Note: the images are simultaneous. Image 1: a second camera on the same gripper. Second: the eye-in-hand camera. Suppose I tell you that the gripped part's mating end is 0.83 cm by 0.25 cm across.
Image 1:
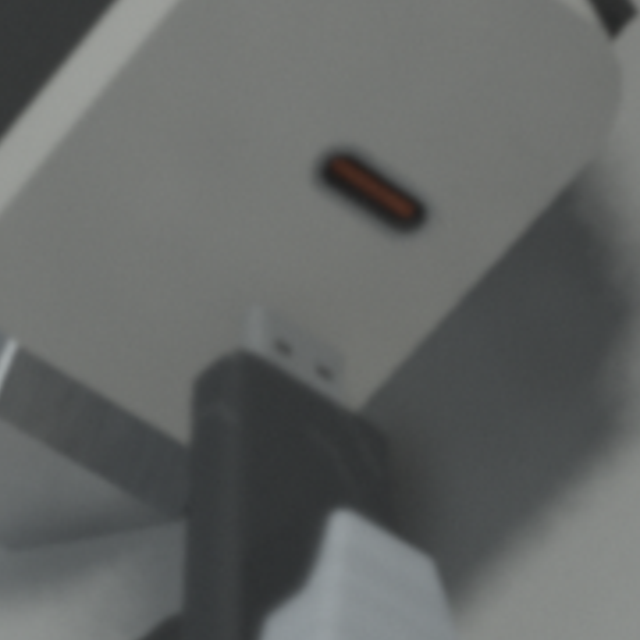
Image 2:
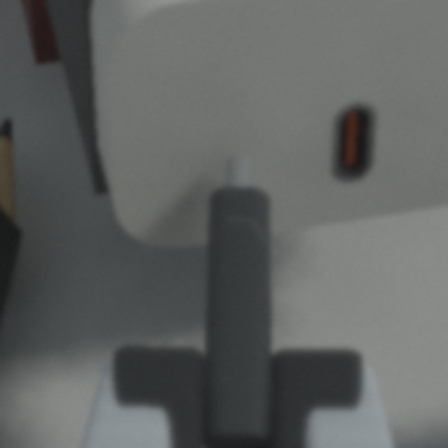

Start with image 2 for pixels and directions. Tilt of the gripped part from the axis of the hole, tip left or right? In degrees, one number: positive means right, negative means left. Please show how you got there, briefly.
Tip at (239,185)
20 mm back along its center line: (238,348)
If it were straight, that would be at (292,341)
The difference has a component of 53.3 px left
At about 11.73 px/mm, that's 53.3 / 11.73 = 4.5 mm
Its back end leans asin(4.5 / 20) = 13° that way, so its tip points right
So: 13
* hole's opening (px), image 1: (374,193)
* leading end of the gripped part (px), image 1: (291,336)
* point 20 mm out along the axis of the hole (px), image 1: (429,356)
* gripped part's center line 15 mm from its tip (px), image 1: (291,500)
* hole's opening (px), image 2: (353,143)
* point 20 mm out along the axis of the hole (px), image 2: (416,293)
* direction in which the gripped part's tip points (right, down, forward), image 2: [0.02, -0.64, 0.77]
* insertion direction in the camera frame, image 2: [-0.21, -0.61, 0.76]
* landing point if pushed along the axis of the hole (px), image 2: (236,175)
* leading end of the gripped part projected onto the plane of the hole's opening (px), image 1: (289,325)
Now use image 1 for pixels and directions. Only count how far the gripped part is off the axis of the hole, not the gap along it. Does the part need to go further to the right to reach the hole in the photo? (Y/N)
Y
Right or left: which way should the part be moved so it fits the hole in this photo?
right
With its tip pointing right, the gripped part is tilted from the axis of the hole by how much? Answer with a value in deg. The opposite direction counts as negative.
10
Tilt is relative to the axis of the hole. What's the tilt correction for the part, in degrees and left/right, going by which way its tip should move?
10° left
